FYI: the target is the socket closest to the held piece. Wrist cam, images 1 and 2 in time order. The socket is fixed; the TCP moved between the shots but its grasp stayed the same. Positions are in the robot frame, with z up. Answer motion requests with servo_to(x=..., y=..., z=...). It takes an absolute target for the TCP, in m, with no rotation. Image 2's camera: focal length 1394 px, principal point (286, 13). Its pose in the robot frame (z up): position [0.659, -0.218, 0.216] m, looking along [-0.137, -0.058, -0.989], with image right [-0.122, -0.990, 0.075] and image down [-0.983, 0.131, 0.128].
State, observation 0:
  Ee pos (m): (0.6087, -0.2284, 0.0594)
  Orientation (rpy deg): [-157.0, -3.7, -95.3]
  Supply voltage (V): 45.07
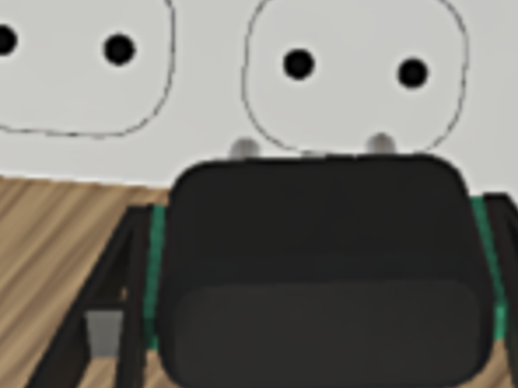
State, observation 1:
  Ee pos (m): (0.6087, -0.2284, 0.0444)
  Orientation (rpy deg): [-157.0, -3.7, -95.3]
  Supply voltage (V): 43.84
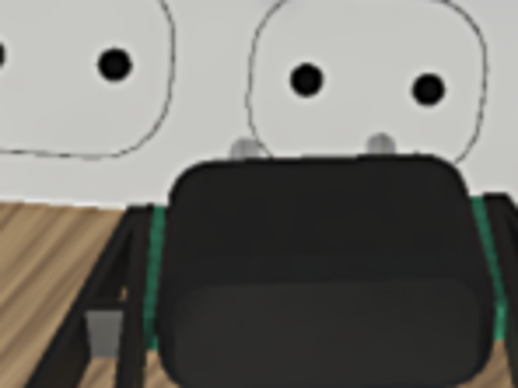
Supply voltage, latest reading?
43.84 V

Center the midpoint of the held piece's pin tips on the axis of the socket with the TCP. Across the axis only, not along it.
servo_to(x=0.6129, y=-0.2392, z=0.0444)

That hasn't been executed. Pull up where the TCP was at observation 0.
(0.6087, -0.2284, 0.0594)
